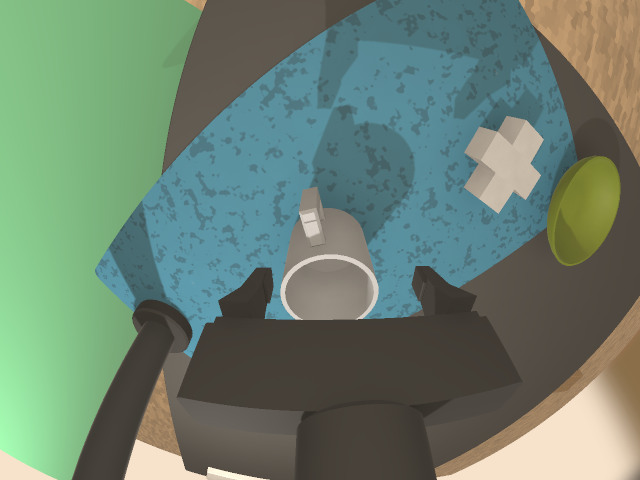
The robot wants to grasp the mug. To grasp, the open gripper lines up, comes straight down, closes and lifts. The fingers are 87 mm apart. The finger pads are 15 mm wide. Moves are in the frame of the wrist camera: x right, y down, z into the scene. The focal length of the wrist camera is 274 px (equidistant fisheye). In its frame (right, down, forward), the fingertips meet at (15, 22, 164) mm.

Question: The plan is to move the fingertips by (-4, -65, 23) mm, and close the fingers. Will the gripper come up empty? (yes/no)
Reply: yes

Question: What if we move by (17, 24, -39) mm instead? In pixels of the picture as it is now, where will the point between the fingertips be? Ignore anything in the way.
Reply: (385, 335)

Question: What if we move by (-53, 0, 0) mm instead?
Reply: (256, 276)

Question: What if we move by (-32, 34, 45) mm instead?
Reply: (298, 311)

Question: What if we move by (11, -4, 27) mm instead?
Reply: (356, 265)
